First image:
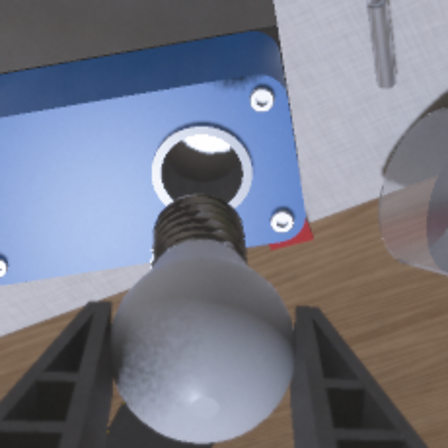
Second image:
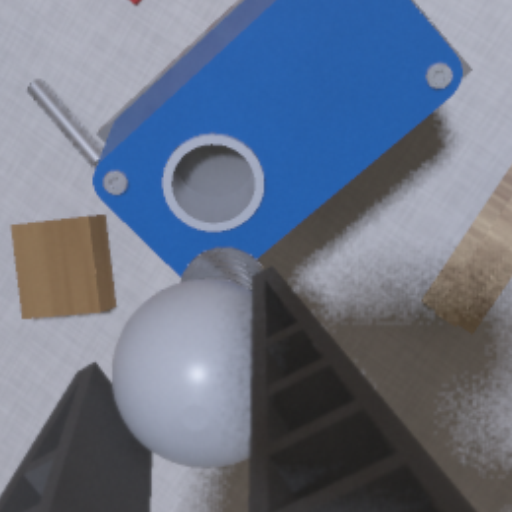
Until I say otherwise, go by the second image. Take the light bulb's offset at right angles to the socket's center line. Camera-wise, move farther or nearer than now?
Nearer
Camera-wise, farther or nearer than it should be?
Farther
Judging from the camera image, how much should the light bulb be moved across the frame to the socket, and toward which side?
3.5 mm toward the left
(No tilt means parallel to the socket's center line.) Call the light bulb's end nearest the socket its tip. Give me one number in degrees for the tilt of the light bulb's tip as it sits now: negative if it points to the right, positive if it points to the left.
-5°
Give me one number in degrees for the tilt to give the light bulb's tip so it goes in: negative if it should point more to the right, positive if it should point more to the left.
+5°
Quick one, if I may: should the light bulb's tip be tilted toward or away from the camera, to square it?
Toward
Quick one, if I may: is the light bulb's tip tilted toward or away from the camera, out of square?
Away
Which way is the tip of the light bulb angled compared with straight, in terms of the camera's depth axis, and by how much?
Away from the camera, 3°
